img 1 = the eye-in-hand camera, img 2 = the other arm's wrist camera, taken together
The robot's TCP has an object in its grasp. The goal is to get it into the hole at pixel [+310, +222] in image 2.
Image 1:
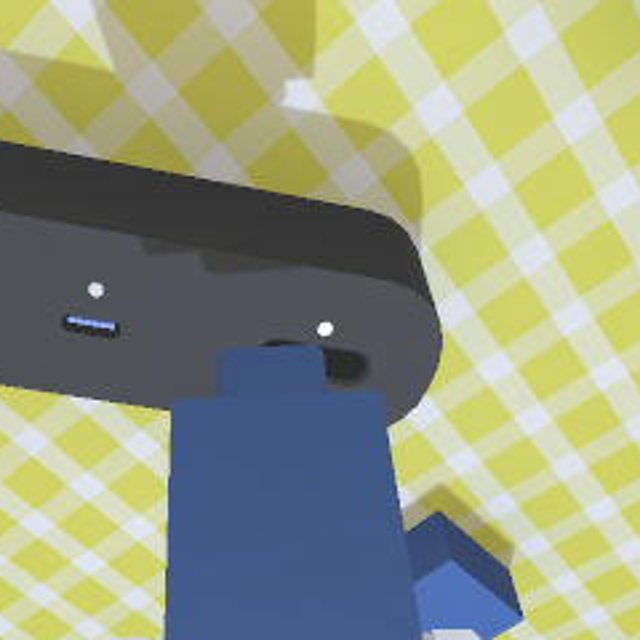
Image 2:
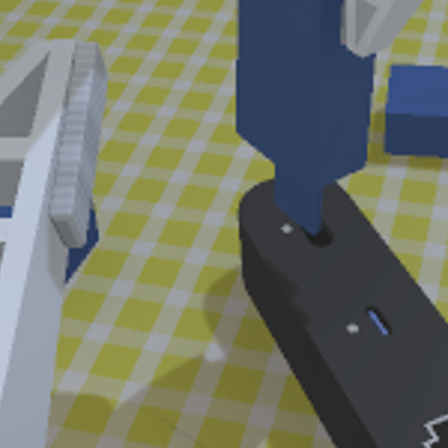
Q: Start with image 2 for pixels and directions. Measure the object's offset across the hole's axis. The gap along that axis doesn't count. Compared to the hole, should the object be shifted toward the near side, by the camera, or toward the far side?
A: Toward the far side, 11.2 mm.
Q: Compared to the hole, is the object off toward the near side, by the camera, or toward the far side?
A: Toward the near side, 11.2 mm.
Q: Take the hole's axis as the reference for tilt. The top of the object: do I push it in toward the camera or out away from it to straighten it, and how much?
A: In toward the camera, 2 degrees
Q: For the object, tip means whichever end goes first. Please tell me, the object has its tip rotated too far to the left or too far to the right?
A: Too far to the left.
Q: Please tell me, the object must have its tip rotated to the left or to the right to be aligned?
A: To the right.
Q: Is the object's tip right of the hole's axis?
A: No
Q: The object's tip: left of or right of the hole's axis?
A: Left
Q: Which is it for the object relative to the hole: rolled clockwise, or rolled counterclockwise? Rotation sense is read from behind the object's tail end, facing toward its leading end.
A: Counterclockwise
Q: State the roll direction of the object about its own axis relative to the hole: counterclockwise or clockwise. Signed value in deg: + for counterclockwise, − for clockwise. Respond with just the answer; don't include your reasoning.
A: 14
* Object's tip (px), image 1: (269, 354)
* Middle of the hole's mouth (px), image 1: (313, 362)
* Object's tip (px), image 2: (296, 216)
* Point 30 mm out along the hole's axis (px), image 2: (307, 114)
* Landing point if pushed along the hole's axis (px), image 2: (298, 257)
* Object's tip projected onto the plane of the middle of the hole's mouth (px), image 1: (264, 308)
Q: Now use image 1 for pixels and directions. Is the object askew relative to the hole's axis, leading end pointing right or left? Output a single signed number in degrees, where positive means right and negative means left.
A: 1
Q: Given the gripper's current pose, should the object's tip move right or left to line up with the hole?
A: Right
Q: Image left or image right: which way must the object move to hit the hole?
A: Image right
